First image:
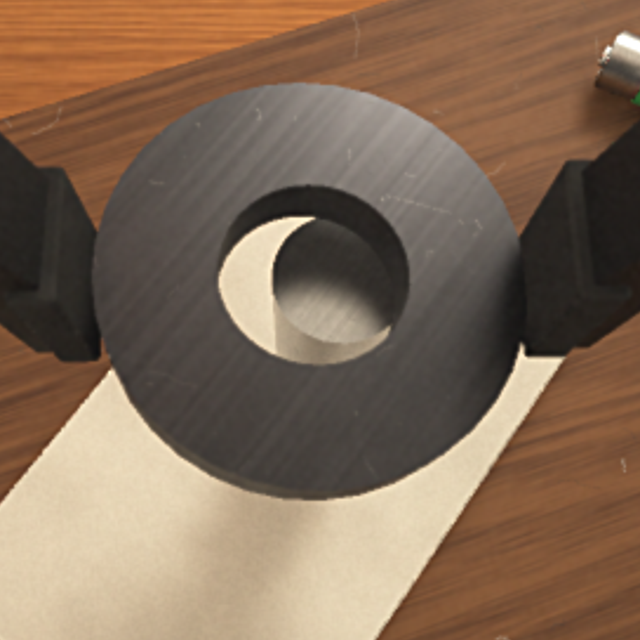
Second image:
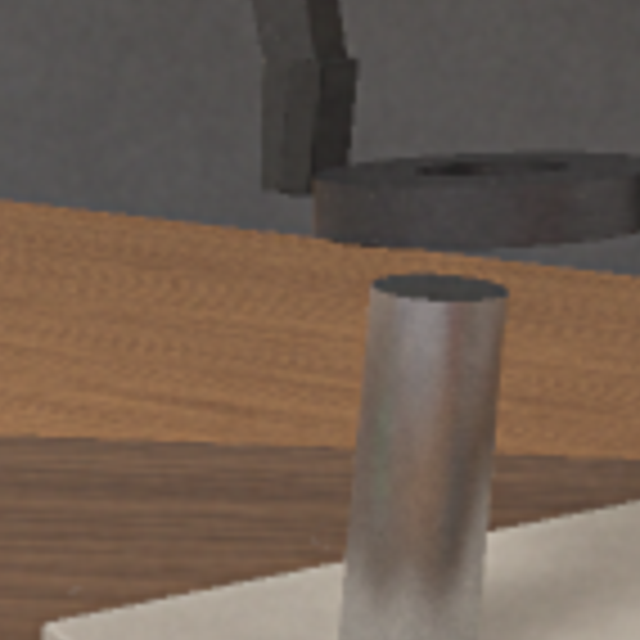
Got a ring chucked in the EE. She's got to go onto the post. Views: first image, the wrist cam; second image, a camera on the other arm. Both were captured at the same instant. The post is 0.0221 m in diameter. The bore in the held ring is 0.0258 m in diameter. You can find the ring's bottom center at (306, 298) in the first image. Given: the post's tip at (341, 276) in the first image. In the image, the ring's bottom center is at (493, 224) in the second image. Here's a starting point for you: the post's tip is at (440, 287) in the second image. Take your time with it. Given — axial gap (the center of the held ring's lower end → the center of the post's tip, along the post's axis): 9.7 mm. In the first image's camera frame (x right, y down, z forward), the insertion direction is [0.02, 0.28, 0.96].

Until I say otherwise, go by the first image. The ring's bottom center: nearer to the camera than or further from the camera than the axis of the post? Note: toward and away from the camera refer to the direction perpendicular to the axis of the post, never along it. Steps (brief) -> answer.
The first image: bottom at (306, 298), post at (341, 276)
The second image: bottom at (493, 224), post at (440, 287)
Let g be the gap along the axis, d the offset away from the first image's camera, and s the offset to the right in the first image
s ≈ -4.9 mm
In the first image it looks -3.6 mm out along the axis: 0.41 g + 0.91 d + 0.04 s = -3.6
In the second image it looks 10.6 mm out along the axis: 0.98 g - 0.18 d + 0.08 s = 10.6
Solving: g = 9.7 mm, d = -8.1 mm
Answer: nearer
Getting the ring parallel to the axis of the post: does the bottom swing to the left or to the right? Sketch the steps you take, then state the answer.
Bottom at (306, 298)
10 mm back along its center line: (315, 269)
If it were straight, that would be at (307, 268)
The difference has a component of 8.2 px to the right
At about 7.6 px/mm, that's 8.2 / 7.6 = 1.1 mm
Its rear end leans asin(1.1 / 10) = 6° that way, so its bottom points to the left
Answer: right
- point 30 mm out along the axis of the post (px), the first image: (355, 175)
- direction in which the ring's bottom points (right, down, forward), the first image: [-0.09, 0.27, 0.96]
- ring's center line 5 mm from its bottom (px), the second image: (493, 193)
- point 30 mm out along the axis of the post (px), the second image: (456, 100)
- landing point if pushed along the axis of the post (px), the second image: (488, 283)
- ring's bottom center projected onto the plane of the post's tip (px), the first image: (305, 322)
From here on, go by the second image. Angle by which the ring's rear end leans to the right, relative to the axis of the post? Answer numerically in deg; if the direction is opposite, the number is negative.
-6
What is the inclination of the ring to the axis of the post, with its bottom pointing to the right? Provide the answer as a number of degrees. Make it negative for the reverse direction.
+6
